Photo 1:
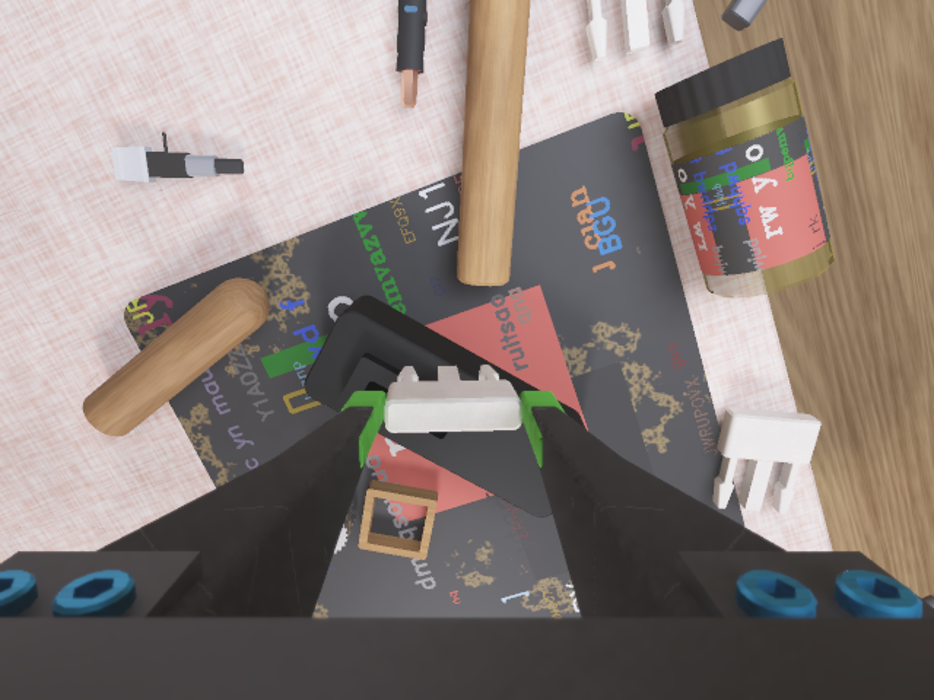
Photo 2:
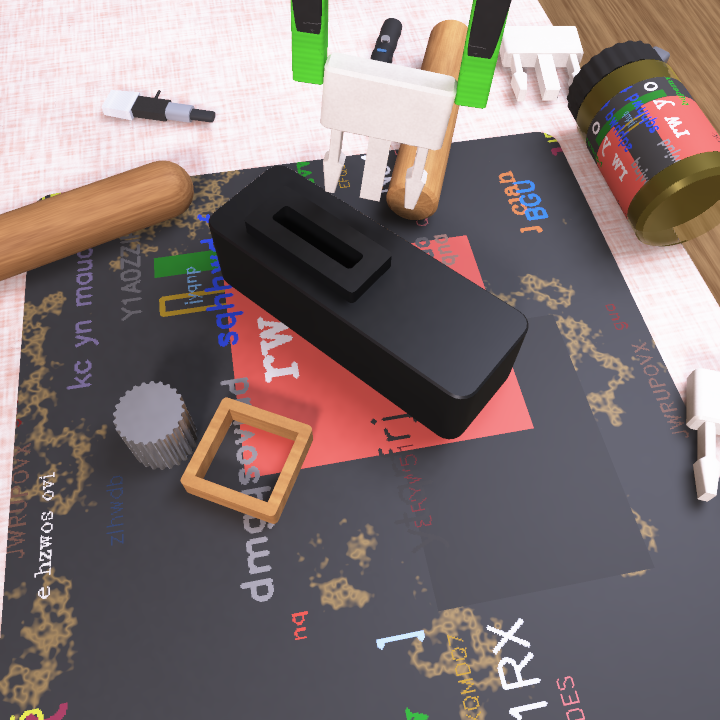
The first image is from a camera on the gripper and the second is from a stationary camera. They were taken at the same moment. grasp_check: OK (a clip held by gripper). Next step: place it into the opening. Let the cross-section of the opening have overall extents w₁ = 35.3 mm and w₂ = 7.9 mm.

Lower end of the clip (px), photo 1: (447, 374)
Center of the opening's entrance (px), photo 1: (406, 410)
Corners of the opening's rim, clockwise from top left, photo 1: (370, 379), (452, 424), (442, 440), (360, 396)
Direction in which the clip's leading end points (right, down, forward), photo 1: [-0.07, -0.20, 0.98]
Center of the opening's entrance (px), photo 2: (316, 236)
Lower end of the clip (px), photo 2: (370, 194)
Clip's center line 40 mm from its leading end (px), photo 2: (389, 89)
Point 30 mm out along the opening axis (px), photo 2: (312, 169)
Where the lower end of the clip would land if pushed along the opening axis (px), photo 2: (370, 206)
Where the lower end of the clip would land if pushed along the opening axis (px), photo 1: (447, 369)
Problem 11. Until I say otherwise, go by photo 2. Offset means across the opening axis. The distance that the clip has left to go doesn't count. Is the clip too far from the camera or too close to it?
Too far from the camera, by 13.3 mm.
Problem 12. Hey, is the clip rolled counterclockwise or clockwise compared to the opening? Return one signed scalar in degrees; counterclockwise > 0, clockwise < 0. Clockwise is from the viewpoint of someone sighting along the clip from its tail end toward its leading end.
30
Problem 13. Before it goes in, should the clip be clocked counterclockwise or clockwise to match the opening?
clockwise
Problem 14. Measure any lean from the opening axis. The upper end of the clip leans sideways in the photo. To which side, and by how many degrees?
Right, 6°
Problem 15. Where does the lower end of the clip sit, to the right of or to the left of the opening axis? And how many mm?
Right, 18.4 mm
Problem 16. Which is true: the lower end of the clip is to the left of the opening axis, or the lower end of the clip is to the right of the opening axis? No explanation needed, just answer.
Right
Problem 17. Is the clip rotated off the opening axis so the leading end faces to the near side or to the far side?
Near side
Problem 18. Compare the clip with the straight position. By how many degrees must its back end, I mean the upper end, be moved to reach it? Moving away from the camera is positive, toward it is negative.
-4°
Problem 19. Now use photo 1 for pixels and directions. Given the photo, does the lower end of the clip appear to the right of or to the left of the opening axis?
Right
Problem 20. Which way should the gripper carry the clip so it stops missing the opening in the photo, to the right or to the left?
It should carry it to the left.
